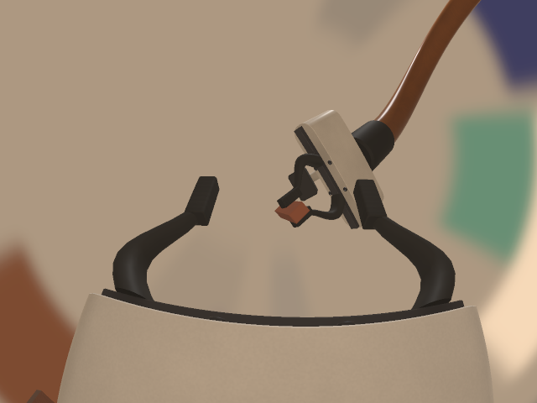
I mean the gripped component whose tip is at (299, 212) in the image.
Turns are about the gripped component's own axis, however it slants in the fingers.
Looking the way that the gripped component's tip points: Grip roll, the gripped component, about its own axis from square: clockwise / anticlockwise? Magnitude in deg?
clockwise, 10°
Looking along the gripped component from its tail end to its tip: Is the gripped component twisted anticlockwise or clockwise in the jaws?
clockwise
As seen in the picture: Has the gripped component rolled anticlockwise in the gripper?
yes
